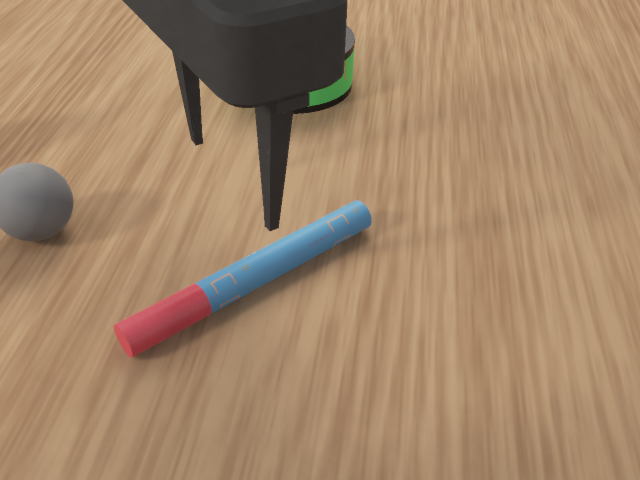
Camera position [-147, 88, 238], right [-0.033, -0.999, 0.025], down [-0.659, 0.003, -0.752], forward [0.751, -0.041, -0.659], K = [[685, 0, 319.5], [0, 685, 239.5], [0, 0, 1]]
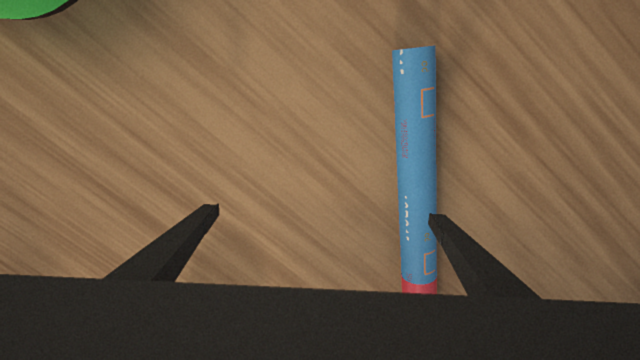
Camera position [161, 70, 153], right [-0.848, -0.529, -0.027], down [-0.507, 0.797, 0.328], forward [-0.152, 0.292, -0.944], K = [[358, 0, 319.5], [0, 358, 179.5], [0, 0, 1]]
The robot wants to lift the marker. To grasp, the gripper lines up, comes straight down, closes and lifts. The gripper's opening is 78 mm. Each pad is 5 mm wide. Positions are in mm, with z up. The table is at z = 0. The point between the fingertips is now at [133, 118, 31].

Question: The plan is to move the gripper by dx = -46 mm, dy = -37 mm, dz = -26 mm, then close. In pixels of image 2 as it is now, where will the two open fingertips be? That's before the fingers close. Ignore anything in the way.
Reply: [368, 171] and [550, 179]

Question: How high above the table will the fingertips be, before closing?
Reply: 5 mm

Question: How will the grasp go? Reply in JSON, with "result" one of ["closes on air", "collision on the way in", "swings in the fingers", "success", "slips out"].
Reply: {"result": "success"}
